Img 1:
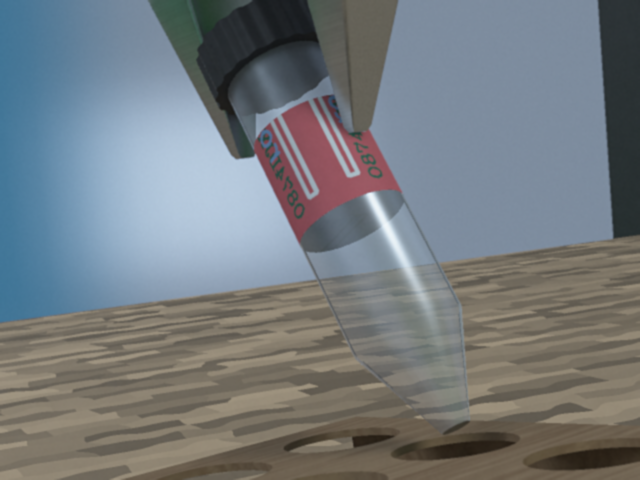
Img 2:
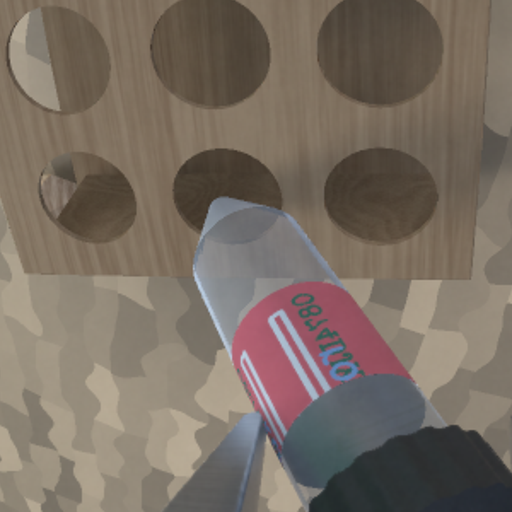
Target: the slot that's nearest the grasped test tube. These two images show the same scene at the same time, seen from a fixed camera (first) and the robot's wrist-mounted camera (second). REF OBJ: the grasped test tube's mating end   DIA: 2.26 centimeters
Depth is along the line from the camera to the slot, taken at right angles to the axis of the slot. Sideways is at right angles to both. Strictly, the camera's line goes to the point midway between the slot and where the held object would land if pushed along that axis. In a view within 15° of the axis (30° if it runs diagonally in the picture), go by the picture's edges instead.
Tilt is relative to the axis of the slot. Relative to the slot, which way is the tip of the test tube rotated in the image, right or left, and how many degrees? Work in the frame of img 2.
Left, 24 degrees
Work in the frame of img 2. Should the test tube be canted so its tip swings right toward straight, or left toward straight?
Right
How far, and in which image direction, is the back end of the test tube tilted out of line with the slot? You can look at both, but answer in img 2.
24° to the right
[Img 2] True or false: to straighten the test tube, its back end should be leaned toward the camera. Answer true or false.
false
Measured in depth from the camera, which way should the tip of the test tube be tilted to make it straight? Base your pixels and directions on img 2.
Toward the camera
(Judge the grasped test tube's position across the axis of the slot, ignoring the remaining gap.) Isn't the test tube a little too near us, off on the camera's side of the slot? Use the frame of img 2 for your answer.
No
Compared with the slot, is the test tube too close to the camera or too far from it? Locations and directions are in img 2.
Too far
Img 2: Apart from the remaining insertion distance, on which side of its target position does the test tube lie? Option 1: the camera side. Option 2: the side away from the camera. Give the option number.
2
